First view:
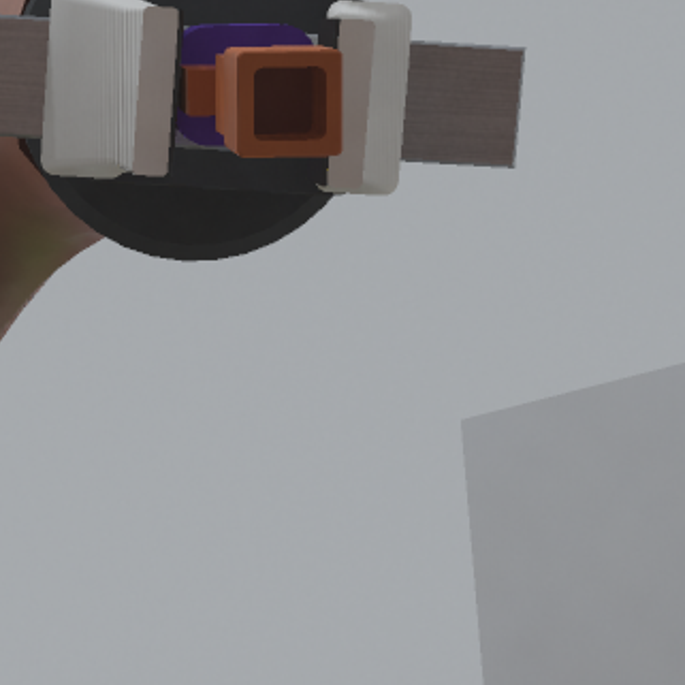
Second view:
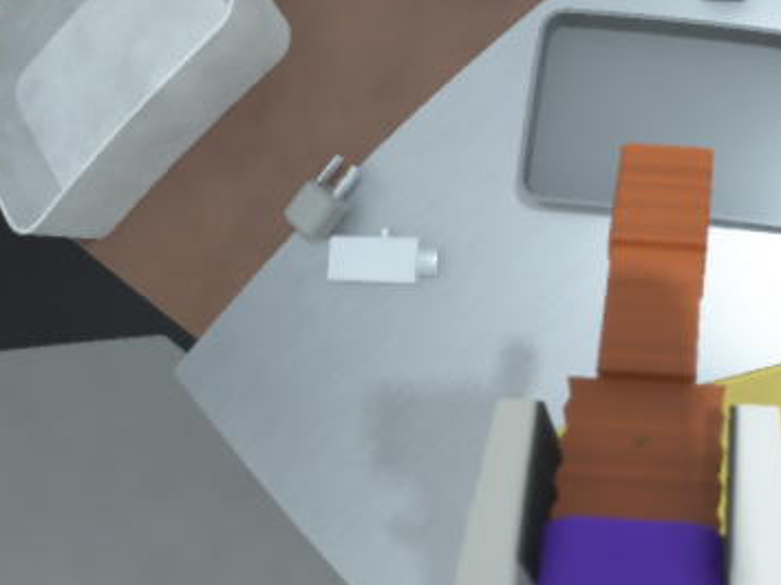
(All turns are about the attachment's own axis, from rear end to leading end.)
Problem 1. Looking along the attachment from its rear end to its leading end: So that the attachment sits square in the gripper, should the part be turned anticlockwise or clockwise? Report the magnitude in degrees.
anticlockwise, 5°
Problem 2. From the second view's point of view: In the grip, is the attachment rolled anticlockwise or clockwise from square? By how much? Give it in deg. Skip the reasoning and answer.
clockwise, 5°
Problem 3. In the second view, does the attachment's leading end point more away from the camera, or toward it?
away
